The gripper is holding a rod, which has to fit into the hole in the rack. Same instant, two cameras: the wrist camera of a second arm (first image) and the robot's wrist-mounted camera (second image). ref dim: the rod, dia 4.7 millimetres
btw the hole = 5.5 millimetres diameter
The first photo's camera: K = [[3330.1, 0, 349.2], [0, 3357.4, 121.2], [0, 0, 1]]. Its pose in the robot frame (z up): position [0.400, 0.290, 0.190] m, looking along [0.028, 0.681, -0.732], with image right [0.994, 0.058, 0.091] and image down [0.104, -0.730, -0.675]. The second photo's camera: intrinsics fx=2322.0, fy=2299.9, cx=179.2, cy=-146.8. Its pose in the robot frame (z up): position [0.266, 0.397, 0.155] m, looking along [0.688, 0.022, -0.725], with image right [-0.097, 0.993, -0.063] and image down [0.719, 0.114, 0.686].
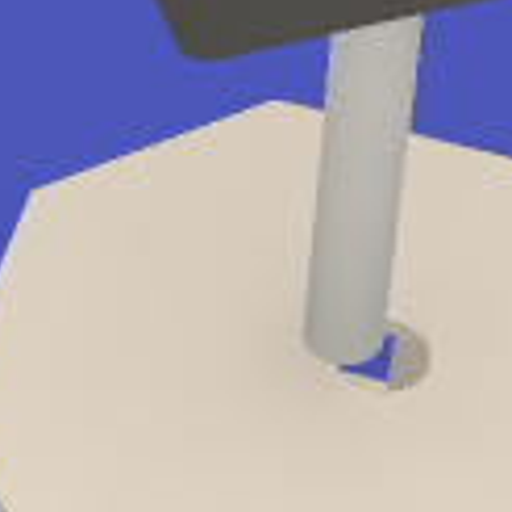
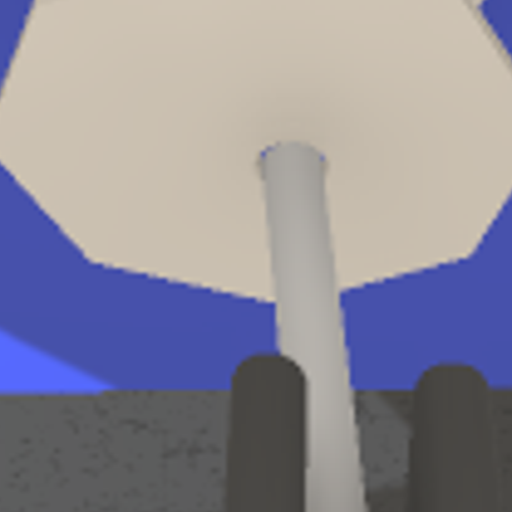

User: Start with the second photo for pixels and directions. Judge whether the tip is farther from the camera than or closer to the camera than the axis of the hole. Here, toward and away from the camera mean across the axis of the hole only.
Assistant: closer
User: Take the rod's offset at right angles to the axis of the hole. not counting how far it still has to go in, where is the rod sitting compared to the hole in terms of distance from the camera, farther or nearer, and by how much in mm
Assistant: nearer, 2 mm
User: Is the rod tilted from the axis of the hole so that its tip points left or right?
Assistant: left
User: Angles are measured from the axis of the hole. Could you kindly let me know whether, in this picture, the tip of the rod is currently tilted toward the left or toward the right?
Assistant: The tip is tilted toward the left.
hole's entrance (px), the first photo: (382, 351)
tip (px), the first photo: (343, 335)
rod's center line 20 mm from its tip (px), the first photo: (372, 69)
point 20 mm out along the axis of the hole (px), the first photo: (418, 117)
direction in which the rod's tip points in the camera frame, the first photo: [-0.08, 0.76, 0.65]
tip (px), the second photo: (291, 161)
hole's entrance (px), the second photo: (291, 167)
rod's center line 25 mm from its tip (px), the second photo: (322, 439)
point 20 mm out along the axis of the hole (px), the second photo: (283, 382)
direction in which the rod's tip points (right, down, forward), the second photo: [-0.05, -0.68, 0.73]
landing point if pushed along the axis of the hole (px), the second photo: (291, 147)
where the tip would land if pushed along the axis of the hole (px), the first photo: (341, 351)
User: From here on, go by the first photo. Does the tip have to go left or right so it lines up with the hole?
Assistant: right
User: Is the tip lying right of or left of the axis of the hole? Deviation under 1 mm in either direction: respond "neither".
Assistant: left
